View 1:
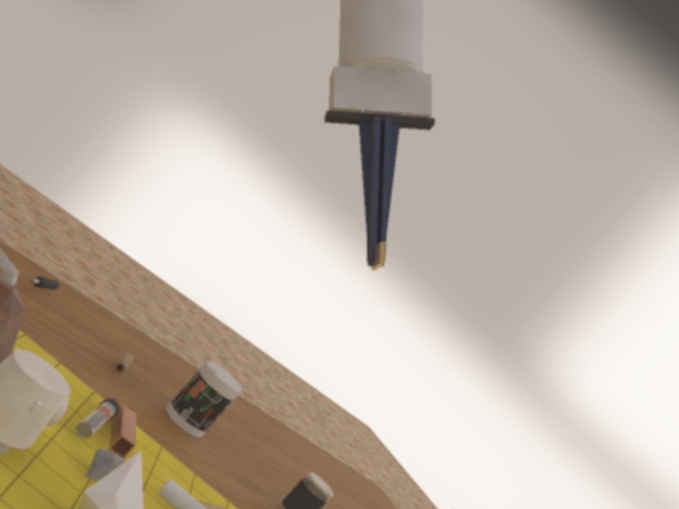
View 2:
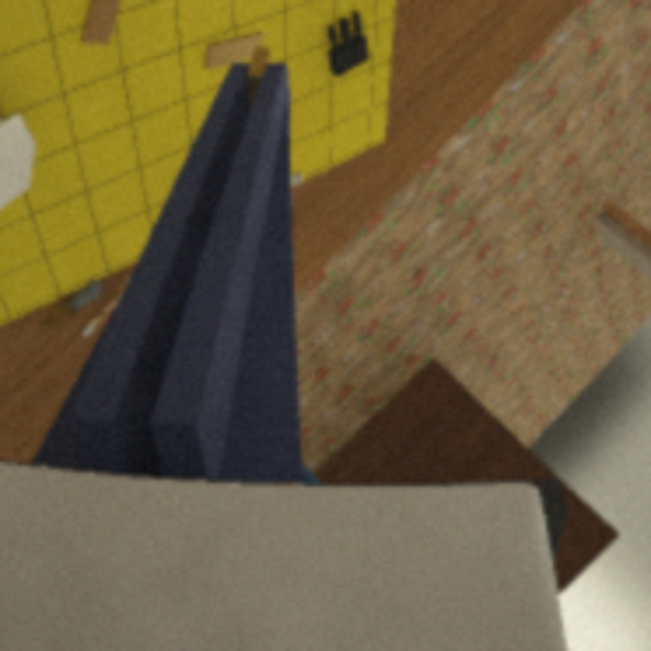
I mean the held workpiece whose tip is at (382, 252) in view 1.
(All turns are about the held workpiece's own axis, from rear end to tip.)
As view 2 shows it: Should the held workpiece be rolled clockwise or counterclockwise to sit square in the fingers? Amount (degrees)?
1° clockwise

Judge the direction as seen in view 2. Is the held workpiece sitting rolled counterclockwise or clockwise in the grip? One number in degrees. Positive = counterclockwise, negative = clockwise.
1

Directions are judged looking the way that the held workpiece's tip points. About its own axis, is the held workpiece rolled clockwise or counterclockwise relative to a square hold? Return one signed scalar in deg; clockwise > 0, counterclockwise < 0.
-1
